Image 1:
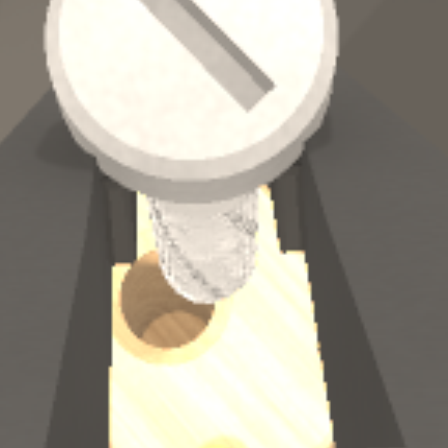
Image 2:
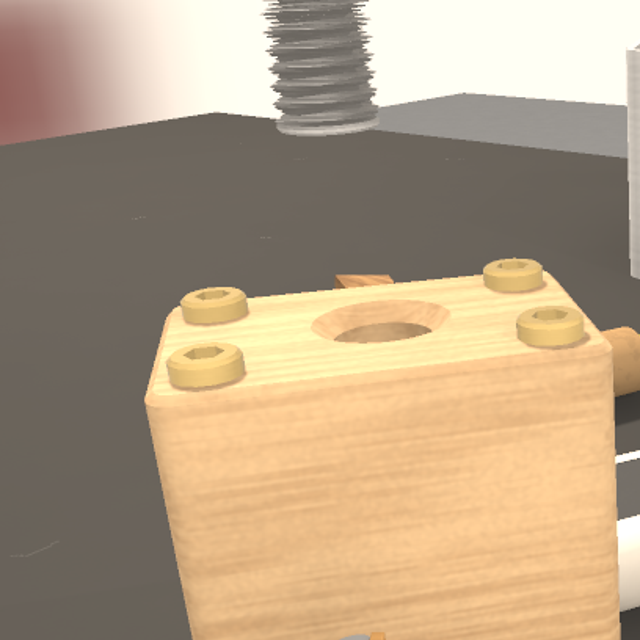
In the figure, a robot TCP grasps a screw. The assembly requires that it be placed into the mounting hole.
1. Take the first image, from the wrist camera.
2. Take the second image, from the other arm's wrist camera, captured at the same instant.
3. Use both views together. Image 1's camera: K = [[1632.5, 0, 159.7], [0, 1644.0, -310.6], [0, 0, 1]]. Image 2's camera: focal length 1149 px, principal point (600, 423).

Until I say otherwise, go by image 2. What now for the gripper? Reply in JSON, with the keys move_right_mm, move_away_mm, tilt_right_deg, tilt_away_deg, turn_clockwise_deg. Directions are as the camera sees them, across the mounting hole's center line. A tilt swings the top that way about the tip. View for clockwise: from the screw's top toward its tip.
{"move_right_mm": 3.0, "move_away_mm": 3.8, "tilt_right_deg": 0, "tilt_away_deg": 0, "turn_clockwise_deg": 0}
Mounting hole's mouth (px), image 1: (166, 294)
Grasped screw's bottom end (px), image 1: (207, 251)
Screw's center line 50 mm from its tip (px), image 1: (196, 103)
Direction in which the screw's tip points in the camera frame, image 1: [0.04, 0.51, 0.86]
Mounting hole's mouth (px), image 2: (381, 320)
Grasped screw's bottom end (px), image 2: (329, 127)
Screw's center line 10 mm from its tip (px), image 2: (316, 16)
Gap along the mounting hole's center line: 2.07 cm
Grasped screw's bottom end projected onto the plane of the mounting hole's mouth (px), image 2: (354, 334)
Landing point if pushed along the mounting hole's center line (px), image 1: (210, 292)

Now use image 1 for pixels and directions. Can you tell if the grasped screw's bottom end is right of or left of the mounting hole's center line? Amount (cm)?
Right, 0.48 cm
